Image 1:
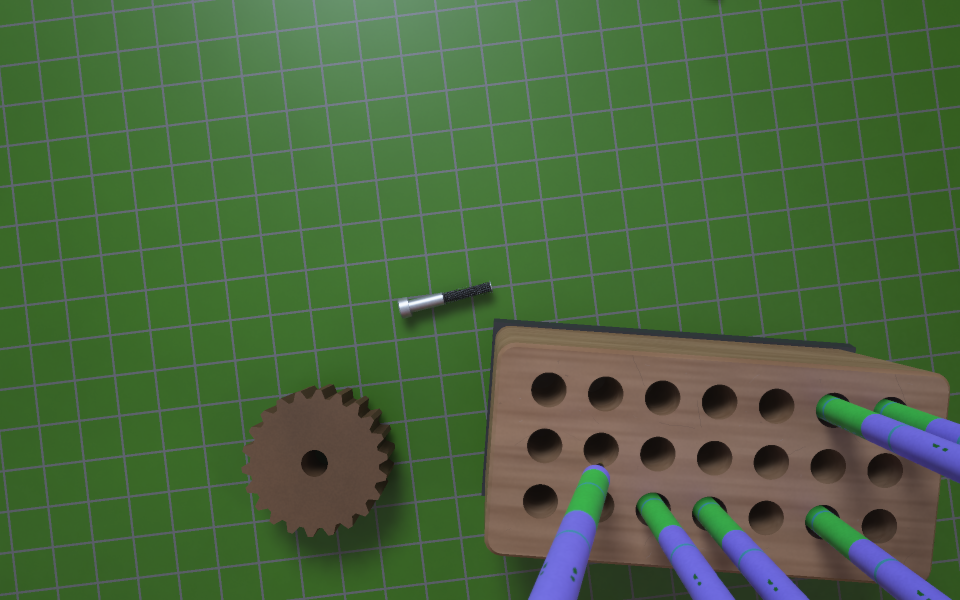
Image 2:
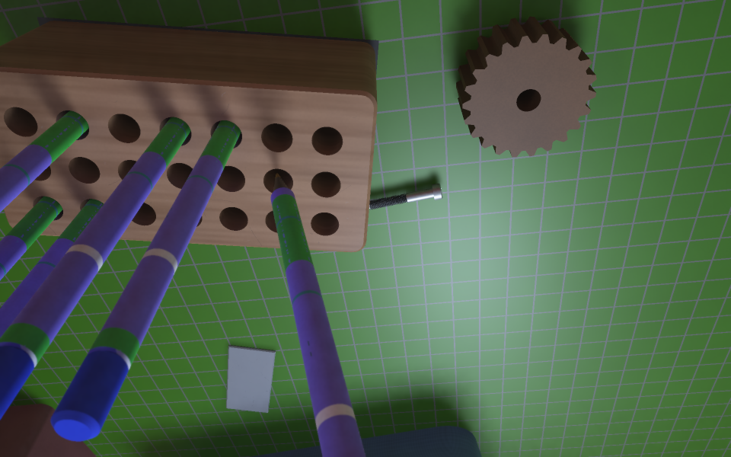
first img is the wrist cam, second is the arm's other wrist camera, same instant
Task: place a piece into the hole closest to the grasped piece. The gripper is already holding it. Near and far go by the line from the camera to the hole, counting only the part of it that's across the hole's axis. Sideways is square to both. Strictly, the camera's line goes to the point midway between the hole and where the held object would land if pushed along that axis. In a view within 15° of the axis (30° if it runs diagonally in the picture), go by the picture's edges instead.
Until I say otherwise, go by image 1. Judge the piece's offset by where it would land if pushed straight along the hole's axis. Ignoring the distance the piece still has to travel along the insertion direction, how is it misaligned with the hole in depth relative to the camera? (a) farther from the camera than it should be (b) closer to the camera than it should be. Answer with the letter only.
a

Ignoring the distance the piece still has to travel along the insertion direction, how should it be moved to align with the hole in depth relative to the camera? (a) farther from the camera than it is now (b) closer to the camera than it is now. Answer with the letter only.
b

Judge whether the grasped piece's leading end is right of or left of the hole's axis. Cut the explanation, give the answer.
left

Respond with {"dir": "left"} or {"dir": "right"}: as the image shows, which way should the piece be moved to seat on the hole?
{"dir": "right"}

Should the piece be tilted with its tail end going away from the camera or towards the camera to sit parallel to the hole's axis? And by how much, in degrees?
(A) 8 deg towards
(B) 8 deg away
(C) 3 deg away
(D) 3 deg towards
B
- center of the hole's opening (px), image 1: x=601, y=450
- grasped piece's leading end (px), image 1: x=601, y=463
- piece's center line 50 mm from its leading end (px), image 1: x=581, y=520
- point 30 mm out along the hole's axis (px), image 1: x=620, y=481
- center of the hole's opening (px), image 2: x=278, y=181
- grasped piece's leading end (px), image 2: x=277, y=174
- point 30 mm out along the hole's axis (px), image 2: x=264, y=230
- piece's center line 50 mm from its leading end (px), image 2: x=297, y=261
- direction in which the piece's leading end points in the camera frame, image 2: [-0.24, -0.56, 0.79]
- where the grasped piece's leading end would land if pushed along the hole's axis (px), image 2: x=277, y=172
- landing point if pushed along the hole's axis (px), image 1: x=600, y=462
